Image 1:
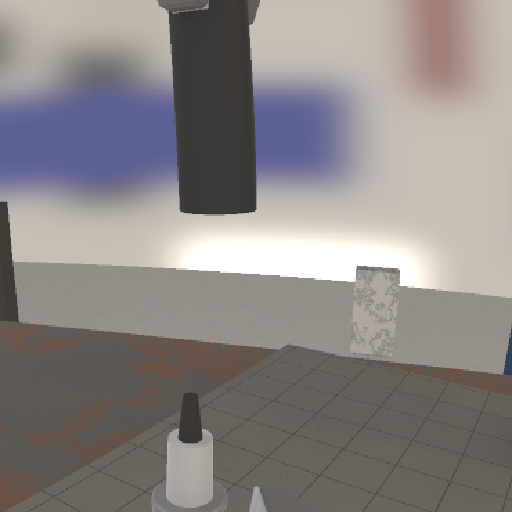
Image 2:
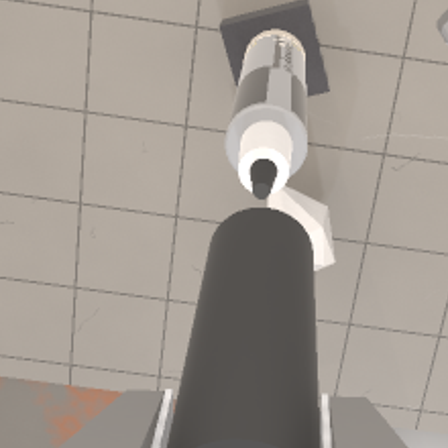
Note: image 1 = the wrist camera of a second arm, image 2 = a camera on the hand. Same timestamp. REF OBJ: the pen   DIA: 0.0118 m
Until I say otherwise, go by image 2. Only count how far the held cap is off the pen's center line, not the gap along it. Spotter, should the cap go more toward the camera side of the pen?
No

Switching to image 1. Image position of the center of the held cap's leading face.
x=218, y=210

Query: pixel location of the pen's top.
x=190, y=395

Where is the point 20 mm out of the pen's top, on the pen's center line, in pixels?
x=190, y=311

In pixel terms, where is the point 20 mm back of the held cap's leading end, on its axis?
x=214, y=109

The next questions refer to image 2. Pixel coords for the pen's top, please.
x=261, y=191

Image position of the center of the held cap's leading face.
x=261, y=253

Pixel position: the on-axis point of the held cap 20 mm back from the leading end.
x=254, y=327

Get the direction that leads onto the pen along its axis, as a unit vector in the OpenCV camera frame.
[0.02, -0.38, 0.93]

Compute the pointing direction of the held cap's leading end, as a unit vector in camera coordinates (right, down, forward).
[0.02, -0.39, 0.92]

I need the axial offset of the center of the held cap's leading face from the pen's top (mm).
42.6

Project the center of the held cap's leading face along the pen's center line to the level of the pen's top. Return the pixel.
x=270, y=154

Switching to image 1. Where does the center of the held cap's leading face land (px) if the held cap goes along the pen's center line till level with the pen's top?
x=217, y=405
